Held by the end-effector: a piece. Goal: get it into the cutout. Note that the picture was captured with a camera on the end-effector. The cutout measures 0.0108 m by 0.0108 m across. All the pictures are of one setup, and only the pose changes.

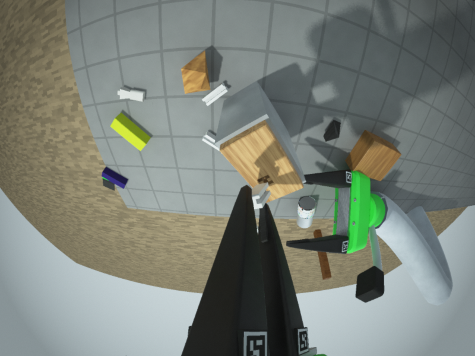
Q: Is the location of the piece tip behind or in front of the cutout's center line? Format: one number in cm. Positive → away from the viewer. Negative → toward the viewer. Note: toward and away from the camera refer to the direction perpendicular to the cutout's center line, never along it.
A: 0.36
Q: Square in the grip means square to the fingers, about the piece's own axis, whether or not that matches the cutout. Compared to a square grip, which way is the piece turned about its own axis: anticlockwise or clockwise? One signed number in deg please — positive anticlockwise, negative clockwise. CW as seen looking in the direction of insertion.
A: -15
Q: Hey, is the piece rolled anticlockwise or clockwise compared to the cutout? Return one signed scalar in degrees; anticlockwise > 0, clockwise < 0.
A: -10
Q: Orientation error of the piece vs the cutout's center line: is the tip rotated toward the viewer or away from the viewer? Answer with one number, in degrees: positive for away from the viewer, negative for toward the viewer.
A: 31
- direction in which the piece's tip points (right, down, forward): [0.36, -0.24, 0.90]

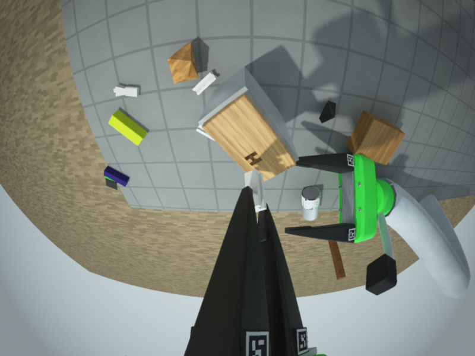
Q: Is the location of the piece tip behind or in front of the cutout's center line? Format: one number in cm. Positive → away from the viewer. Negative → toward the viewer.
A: 0.67
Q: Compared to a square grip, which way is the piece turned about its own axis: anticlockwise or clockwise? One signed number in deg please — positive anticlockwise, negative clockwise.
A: -1
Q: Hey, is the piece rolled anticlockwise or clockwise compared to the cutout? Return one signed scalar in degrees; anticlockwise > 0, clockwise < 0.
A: 0
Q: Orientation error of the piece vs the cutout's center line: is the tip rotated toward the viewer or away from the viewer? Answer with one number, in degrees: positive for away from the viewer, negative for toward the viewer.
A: -17
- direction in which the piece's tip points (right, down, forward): [-0.03, -0.86, 0.51]

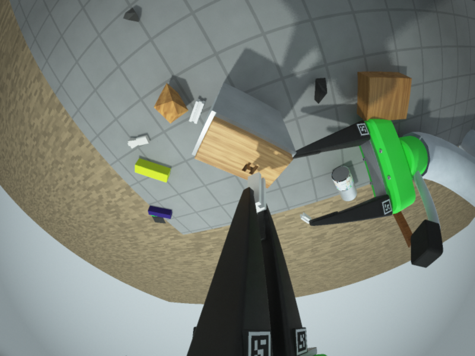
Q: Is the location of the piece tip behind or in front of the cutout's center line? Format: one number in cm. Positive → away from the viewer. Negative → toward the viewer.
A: 0.11
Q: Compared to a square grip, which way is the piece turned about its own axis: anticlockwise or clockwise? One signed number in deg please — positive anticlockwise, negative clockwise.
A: -4
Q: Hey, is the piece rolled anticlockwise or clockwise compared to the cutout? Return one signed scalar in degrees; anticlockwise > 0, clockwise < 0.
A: -27
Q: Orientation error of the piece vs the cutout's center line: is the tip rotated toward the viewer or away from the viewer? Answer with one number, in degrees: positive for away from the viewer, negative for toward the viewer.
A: -3
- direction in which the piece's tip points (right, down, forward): [0.08, -0.71, 0.70]

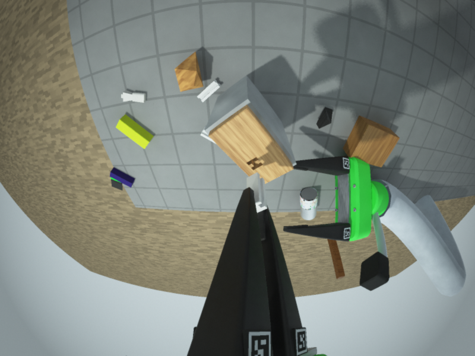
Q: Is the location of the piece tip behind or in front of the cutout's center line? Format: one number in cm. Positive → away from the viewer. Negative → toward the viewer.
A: 0.00
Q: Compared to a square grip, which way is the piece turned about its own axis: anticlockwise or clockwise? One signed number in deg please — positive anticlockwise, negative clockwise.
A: 0
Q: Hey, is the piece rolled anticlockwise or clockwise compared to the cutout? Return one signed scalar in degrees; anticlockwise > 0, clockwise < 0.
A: 0
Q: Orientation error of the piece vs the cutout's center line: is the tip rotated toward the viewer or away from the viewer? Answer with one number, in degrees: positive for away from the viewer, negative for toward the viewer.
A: 0
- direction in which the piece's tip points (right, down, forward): [0.03, -0.68, 0.74]

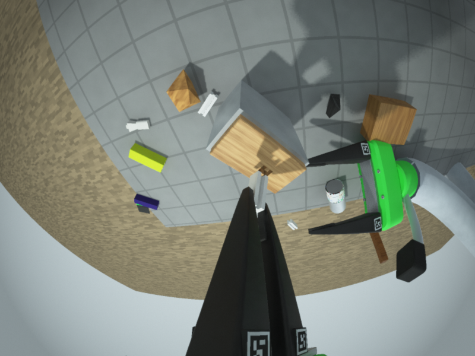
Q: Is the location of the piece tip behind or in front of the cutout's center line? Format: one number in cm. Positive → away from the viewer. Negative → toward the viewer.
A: -0.40
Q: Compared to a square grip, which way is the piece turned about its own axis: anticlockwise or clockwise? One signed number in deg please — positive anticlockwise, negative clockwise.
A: 15
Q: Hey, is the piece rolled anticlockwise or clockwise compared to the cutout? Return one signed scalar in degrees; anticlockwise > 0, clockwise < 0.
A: 2
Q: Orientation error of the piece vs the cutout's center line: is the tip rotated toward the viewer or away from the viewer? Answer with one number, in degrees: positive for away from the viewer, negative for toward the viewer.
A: -9
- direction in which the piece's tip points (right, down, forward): [0.18, -0.79, 0.59]

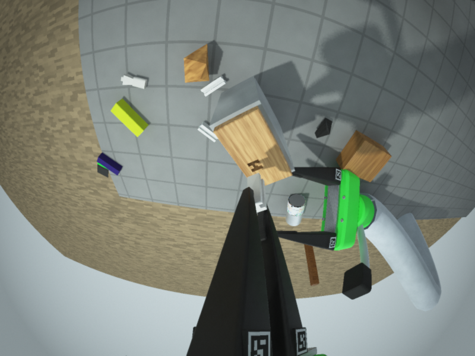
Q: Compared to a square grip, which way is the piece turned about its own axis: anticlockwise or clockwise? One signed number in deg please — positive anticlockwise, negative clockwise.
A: -8
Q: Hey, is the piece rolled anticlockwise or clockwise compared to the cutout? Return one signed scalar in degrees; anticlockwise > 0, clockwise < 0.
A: 0
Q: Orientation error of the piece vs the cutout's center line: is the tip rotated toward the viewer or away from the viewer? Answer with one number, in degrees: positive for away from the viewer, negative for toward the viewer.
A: 1
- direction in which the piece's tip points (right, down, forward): [0.04, -0.67, 0.74]

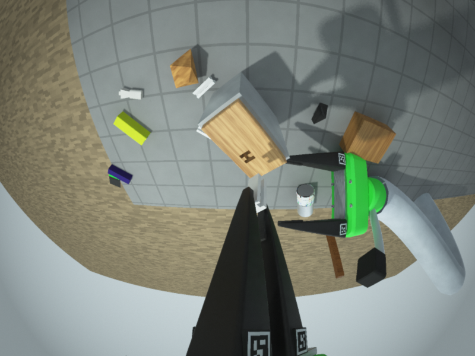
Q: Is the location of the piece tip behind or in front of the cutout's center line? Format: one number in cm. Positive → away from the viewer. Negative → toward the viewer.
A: 0.57
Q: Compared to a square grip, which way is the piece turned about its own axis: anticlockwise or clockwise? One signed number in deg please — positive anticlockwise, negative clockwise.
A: 6
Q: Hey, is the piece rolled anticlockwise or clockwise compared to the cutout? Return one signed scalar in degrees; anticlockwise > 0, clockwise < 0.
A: 6
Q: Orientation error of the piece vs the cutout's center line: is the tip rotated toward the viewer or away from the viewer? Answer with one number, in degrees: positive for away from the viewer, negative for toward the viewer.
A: 3
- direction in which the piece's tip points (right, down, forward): [0.12, -0.63, 0.77]

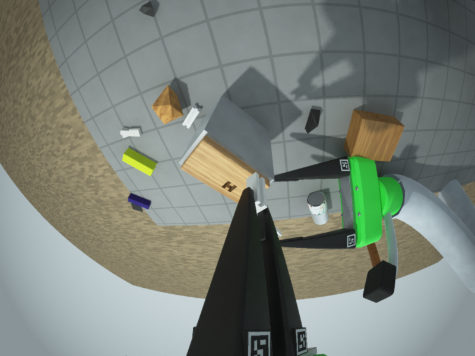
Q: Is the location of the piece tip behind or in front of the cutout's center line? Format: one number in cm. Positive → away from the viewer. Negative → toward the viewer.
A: -2.16
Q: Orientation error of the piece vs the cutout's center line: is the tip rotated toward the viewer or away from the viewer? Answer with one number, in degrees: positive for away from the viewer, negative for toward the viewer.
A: 0
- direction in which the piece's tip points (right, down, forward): [0.03, -0.68, 0.74]
